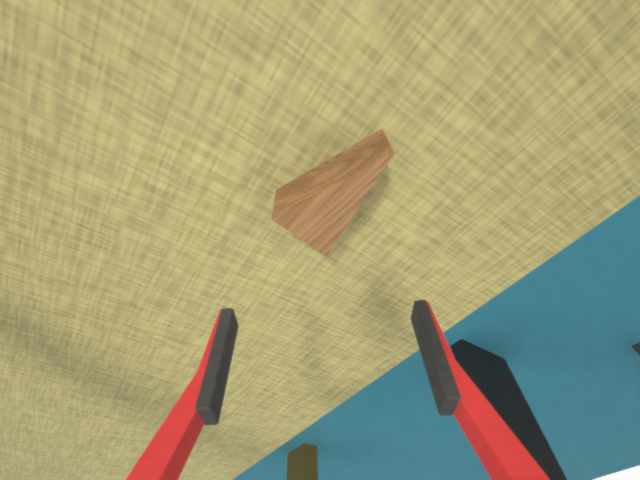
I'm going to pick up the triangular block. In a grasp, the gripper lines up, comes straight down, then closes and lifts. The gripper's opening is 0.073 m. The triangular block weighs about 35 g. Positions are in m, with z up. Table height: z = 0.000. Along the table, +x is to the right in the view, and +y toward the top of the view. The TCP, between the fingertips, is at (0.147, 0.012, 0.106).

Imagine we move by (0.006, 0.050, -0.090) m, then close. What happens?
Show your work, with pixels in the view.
Open fingertips: (262, 122) and (397, 116)
Their height above the table: 0.015 m
Way in: clear.
Between the pads: nothing. They close 0.007 m to the side of it.
Answer: The fingers miss it, and close on air.
